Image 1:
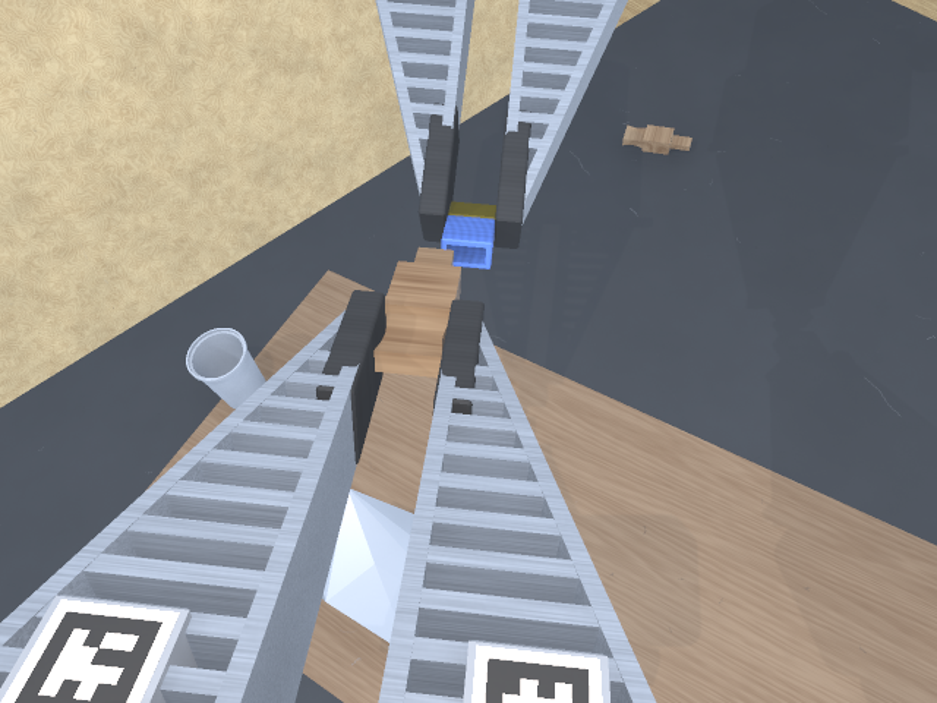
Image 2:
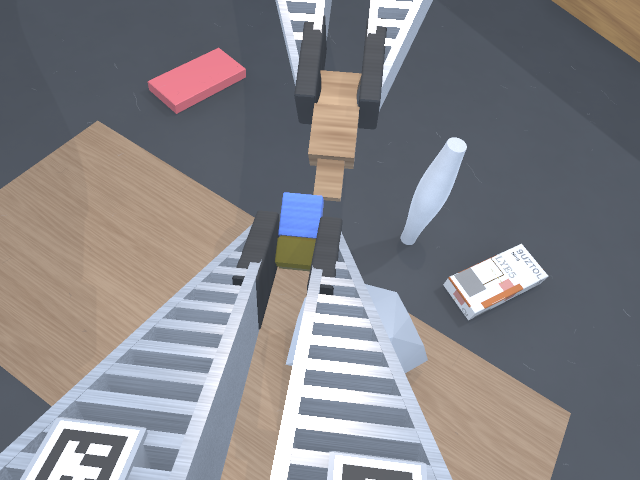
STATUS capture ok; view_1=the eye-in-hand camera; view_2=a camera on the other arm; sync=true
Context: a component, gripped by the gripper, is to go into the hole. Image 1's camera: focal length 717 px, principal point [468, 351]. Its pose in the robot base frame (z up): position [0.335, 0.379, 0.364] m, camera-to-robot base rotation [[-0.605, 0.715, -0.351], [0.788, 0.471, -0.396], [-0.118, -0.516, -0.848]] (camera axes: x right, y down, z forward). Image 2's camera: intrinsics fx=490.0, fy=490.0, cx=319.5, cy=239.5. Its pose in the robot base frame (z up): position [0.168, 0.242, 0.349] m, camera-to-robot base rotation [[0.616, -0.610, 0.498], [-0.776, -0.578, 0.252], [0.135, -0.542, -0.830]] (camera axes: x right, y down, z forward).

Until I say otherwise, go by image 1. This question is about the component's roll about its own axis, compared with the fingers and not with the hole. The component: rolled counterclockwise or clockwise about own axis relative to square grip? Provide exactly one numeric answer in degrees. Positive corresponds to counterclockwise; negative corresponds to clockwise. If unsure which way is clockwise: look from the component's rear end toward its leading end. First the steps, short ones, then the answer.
Across its leading end, its midline runs from [419, 253] to [452, 256]
Square in the fingers, that would run from [419, 253] to [452, 256]
So it's rolled about 0°
Answer: 0
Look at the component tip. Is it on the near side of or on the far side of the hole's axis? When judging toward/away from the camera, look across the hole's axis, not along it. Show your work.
Image 1: leading end at [436, 254], hole at [466, 254]
Image 2: leading end at [327, 198], hole at [304, 196]
Let g be the gap along the axis, d the offset away from image 1's camera, and s the offset to the right in image 1
s ≈ -7.4 mm
In image 1 it looks 1.4 mm out along the axis: 0.48 g + 0.88 d + 0.04 s = 1.4
In image 2 it looks 0.3 mm out along the axis: 0.97 g - 0.25 d - 0.07 s = 0.3
Solving: g = 0.2 mm, d = 1.8 mm
Answer: Far side
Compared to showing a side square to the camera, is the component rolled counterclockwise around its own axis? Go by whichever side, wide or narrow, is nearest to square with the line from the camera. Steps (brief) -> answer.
Across its leading end, its midline runs from [419, 253] to [452, 256]
Square to the camera, that would run from [419, 250] to [452, 259]
So it's rolled about 11° counterclockwise
Answer: Yes
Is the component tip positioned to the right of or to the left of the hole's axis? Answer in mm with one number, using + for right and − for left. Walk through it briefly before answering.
Leading end at [436, 254], hole at [466, 254]
Gap along the axis ≈ 0.2 mm
Pushed straight in, it lands at [436, 254]
Its miss has a component of 29.1 px left
Scale that way ≈ 3.94 px/mm
Offset = 29.1 / 3.94 = 7.4 mm
Answer: -7.4
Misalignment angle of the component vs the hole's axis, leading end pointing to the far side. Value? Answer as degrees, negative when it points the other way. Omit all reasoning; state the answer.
-2
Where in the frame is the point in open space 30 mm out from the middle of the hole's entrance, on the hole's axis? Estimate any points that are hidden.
[454, 319]
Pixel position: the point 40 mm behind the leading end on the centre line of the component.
[412, 350]
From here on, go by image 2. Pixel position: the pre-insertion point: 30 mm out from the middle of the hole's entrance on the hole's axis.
[313, 111]
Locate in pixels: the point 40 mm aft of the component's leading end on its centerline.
[339, 88]
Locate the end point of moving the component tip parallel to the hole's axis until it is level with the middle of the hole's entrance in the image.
[327, 199]
